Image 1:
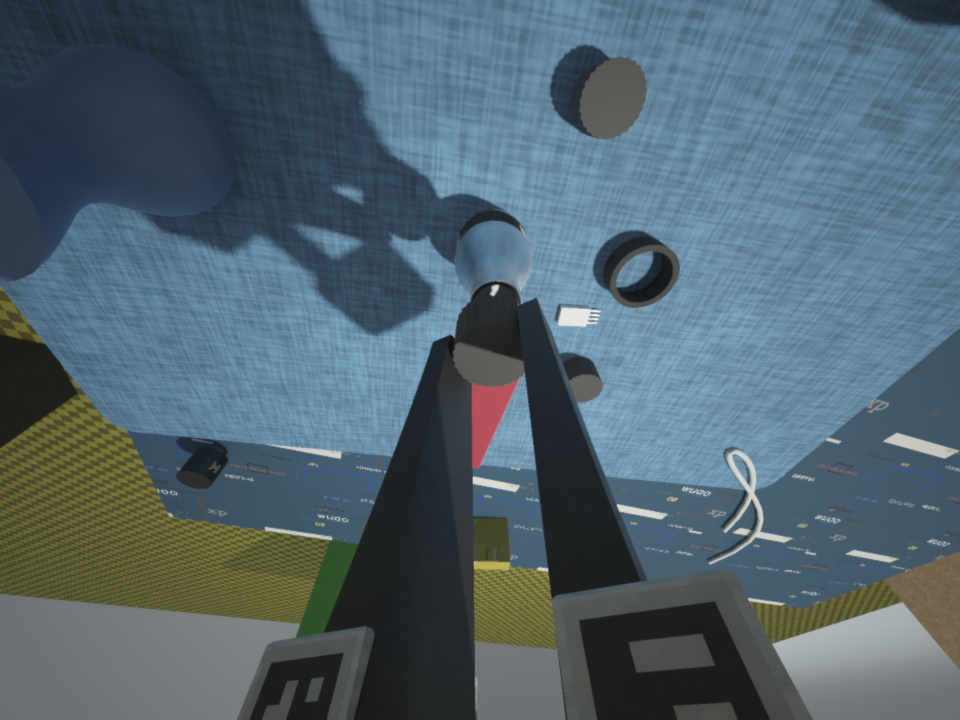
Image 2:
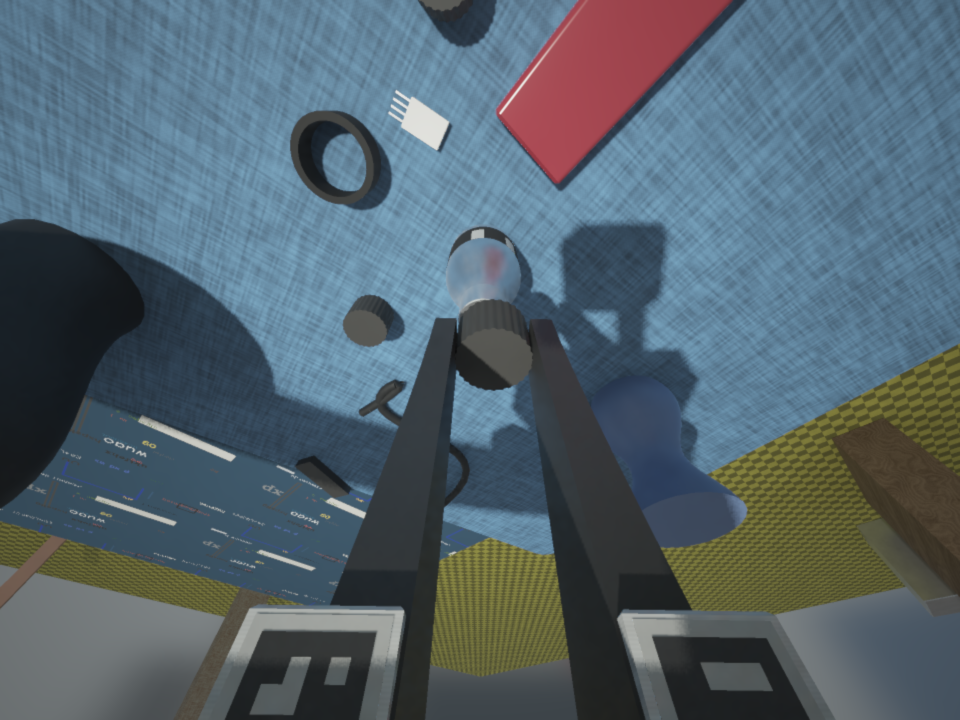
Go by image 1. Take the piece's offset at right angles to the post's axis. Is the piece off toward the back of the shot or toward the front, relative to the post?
Toward the back
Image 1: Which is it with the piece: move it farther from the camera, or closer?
Move it closer to the camera, 3.2 mm.
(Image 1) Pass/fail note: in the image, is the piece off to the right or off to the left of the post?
Off to the left
